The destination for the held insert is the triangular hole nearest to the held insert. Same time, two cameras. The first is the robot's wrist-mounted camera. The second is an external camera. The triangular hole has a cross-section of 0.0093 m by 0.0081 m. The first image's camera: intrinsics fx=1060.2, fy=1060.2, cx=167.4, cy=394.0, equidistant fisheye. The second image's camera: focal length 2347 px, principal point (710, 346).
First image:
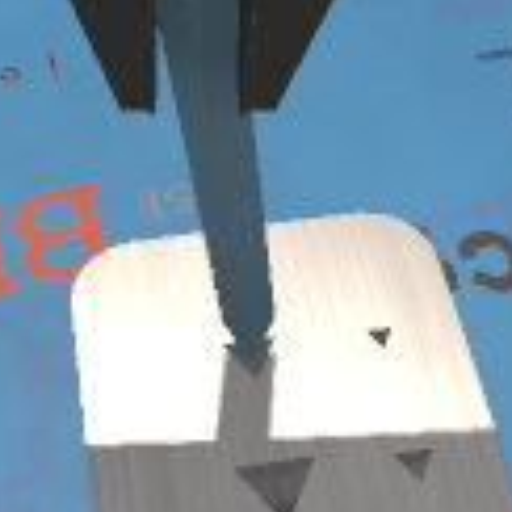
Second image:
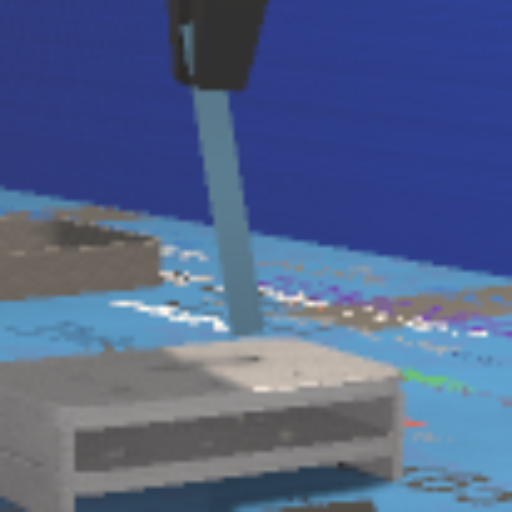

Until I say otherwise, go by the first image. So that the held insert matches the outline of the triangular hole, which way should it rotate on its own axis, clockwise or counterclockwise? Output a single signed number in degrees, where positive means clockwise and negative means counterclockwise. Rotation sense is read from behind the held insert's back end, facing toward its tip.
-8
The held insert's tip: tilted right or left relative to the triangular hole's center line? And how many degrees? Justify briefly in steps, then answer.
Tip at (249, 334)
50 mm back along its center line: (219, 151)
If it were straight, that would be at (255, 108)
The difference has a component of 34.6 px left
At about 8.28 px/mm, that's 34.6 / 8.28 = 4.2 mm
Its back end leans asin(4.2 / 50) = 5° that way, so its tip points right
Final answer: right, 5°
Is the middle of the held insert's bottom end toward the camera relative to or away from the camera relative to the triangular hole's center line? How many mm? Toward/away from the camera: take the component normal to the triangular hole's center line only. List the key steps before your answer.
The first image: tip at (249, 334), triangular hole at (251, 353)
The second image: tip at (250, 334), triangular hole at (253, 359)
Let g be the gap along the axis, d the offset away from the first image's camera, and s the offset to the right in the first image
s ≈ -0.4 mm
In the first image it looks 3.0 mm out along the axis: 0.54 g + 0.84 d = 3.0
In the second image it looks 6.7 mm out along the axis: 0.98 g + 0.05 d - 0.17 s = 6.7
Solving: g = 6.8 mm, d = -0.8 mm
Final answer: toward, 0.8 mm
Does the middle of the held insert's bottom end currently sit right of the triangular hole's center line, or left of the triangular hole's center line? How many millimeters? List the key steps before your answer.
Tip at (249, 334), triangular hole at (251, 353)
Gap along the axis ≈ 6.8 mm
Pushed straight in, it lands at (248, 357)
Its miss has a component of 2.4 px left
Scale that way ≈ 6.03 px/mm
Offset = 2.4 / 6.03 = 0.4 mm
Final answer: left, 0.4 mm
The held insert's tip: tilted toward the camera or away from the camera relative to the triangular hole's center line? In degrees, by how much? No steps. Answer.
away, 8°
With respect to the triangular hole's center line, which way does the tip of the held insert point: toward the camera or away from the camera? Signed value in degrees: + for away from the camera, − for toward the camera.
8
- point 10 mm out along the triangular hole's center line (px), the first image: (252, 319)
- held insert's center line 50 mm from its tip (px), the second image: (219, 143)
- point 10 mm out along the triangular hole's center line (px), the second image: (253, 322)
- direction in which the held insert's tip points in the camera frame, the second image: [0.13, 0.98, 0.16]
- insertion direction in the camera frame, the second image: [-0.03, 0.99, 0.17]
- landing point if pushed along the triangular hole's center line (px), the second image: (250, 359)
